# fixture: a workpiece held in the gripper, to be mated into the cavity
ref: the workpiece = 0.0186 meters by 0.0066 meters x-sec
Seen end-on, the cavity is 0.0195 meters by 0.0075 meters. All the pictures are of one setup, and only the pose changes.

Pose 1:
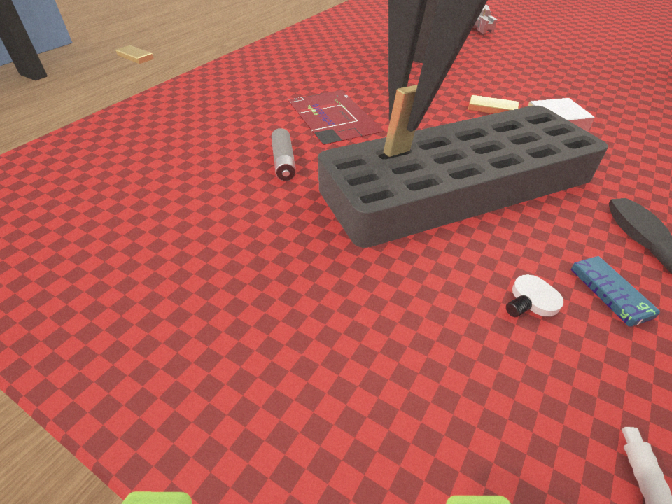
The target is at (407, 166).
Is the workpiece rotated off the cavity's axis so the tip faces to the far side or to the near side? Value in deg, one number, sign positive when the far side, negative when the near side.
-2
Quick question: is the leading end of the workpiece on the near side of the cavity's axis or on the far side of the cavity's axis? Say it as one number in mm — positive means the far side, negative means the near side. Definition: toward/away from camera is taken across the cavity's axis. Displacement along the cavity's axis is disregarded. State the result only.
14
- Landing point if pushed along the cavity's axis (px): (396, 153)
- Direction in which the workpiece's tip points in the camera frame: [-0.11, 0.72, 0.68]

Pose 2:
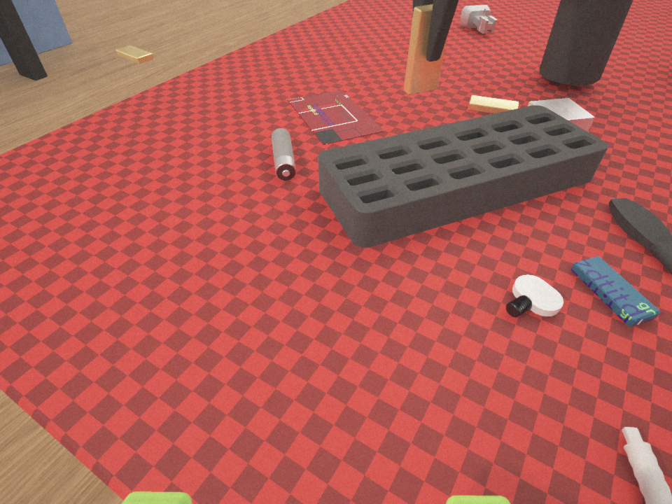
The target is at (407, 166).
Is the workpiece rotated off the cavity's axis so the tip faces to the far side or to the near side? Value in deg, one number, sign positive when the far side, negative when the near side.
2
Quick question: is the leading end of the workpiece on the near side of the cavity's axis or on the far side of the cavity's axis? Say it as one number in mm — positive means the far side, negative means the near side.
5
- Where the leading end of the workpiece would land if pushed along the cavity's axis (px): (409, 162)
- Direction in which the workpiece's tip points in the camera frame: [-0.01, 0.69, 0.72]

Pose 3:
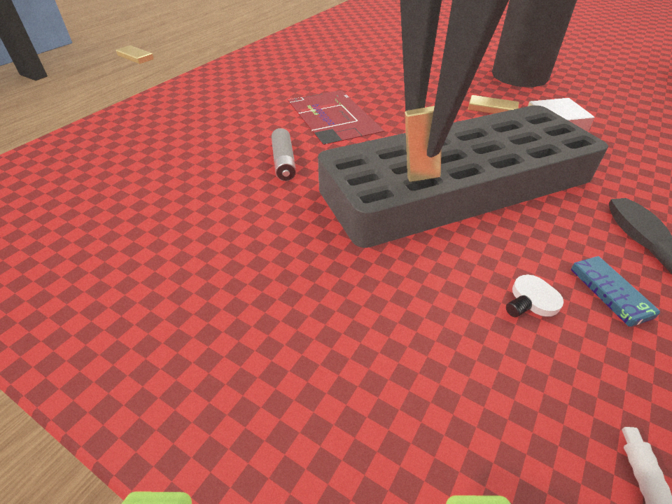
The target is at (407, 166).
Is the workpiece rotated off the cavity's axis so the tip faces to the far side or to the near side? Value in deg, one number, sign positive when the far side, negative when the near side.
0
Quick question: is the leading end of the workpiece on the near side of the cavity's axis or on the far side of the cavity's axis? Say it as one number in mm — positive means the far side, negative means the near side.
-13
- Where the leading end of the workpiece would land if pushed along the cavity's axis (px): (423, 180)
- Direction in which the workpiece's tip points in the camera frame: [0.15, 0.73, 0.66]

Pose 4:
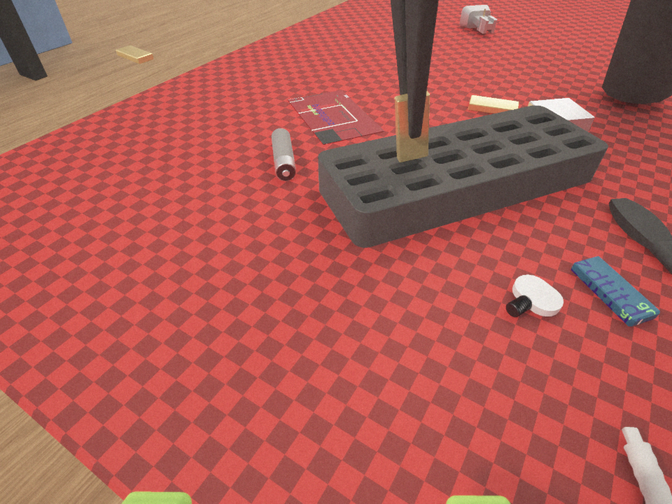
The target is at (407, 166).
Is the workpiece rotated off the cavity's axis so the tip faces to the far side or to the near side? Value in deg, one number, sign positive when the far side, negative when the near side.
6
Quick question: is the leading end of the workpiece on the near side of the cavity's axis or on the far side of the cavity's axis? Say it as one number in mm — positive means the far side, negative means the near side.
6
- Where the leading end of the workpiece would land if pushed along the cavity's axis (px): (411, 161)
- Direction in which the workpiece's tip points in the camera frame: [0.14, 0.66, 0.74]

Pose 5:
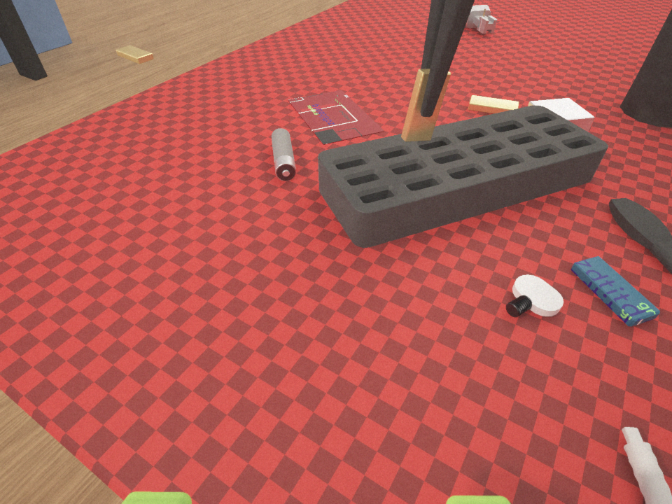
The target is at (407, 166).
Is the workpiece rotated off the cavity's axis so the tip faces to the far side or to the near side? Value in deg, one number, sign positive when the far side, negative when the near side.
-4
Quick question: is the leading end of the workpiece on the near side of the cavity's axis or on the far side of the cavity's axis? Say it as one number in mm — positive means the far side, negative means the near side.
13
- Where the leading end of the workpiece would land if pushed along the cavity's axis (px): (413, 155)
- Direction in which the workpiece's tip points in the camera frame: [-0.13, 0.74, 0.66]

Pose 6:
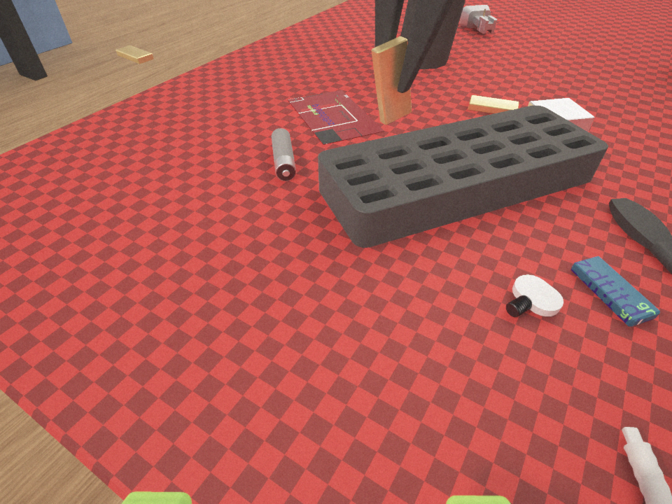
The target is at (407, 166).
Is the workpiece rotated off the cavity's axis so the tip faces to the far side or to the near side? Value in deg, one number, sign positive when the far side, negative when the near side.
5
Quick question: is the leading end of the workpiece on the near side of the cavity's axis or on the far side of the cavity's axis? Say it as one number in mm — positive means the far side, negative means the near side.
3
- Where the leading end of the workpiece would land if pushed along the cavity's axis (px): (391, 162)
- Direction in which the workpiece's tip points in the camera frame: [0.19, 0.66, 0.73]

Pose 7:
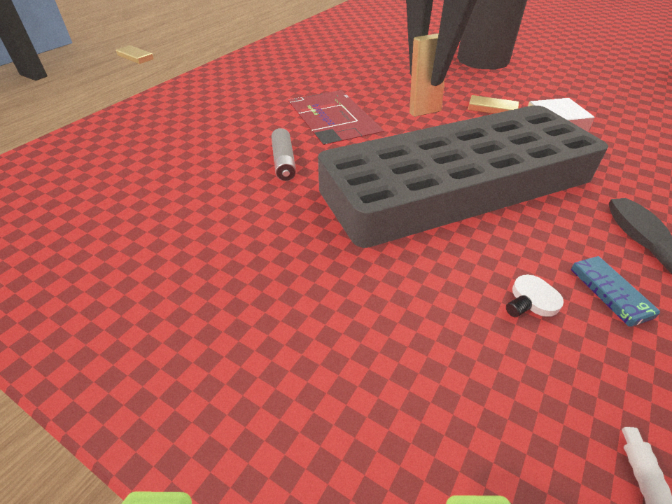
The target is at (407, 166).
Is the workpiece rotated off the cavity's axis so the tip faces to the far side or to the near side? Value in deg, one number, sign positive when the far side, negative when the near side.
-4
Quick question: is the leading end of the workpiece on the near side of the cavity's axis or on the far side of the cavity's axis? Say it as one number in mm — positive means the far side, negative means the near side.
14
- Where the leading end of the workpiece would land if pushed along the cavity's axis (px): (418, 155)
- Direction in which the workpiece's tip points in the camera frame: [0.06, 0.77, 0.64]

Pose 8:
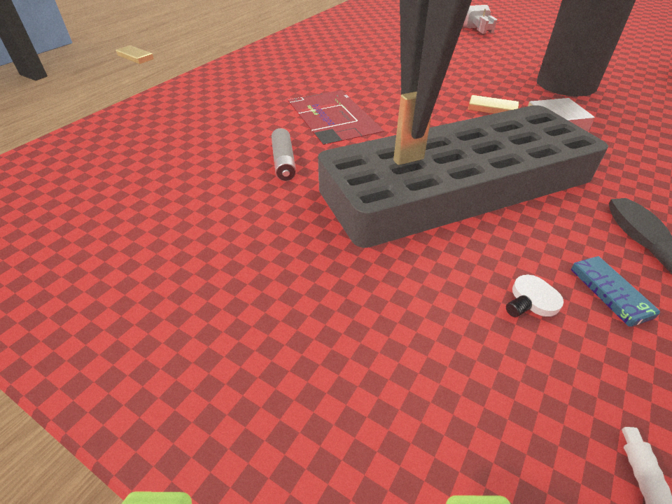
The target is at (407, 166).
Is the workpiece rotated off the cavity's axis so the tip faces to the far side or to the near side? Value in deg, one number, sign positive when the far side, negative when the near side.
0
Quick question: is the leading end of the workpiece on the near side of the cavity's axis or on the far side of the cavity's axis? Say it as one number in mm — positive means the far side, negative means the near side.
0
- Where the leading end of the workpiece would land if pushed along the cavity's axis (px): (407, 166)
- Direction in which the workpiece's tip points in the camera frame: [0.00, 0.71, 0.70]
